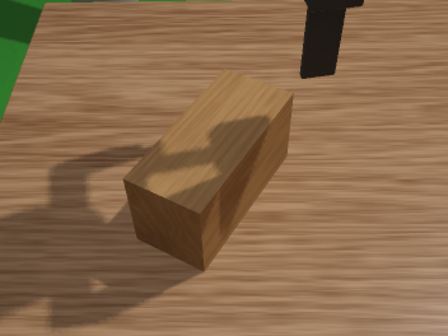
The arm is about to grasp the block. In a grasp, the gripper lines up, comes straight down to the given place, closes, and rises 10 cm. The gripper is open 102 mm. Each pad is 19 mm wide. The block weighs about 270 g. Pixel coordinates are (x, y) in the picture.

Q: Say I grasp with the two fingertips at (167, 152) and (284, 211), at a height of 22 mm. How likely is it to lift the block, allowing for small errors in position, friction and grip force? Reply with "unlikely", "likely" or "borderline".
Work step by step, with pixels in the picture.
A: Way in: clear.
The fingers overlap it by 42 mm from their tips.
Width at the pads: 57 mm
Once gripped, the pads press on it head-on.
Weight: about 270 g
Center of mass: (214, 166), 2 mm horizontally from the middle of where it's gripped
The pads can hold that.
Answer: likely
